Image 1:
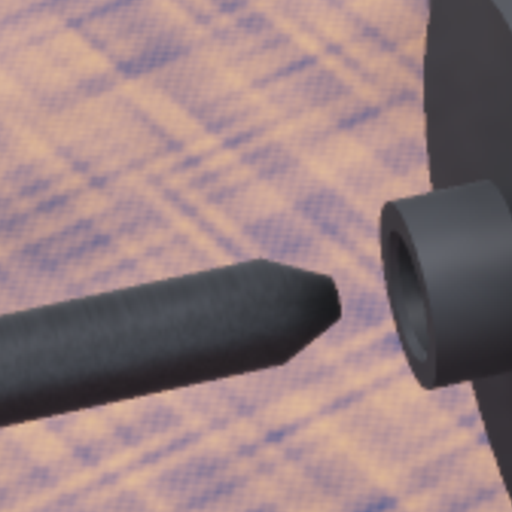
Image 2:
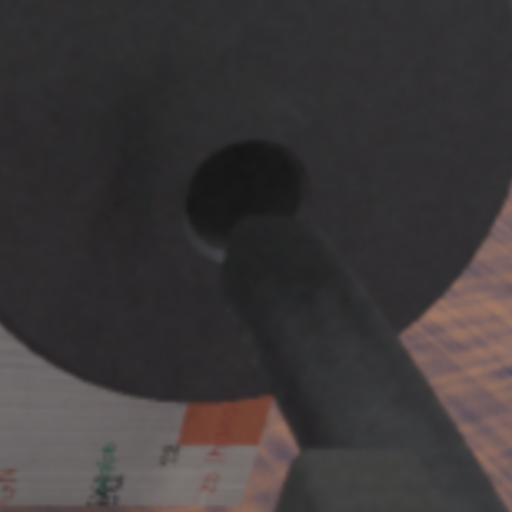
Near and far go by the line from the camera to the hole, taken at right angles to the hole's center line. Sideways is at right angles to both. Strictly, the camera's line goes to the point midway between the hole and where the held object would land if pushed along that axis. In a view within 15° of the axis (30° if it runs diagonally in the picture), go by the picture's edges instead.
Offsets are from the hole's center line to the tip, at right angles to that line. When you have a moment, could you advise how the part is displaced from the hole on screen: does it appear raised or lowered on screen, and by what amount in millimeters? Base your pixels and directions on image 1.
Raised, 1.4 mm

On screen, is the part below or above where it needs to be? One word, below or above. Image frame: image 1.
above

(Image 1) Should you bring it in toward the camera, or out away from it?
In toward the camera

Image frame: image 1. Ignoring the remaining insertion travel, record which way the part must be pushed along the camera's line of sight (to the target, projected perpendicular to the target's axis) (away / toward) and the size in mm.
Toward, 1.2 mm

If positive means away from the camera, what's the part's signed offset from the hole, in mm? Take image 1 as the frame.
+1.2 mm
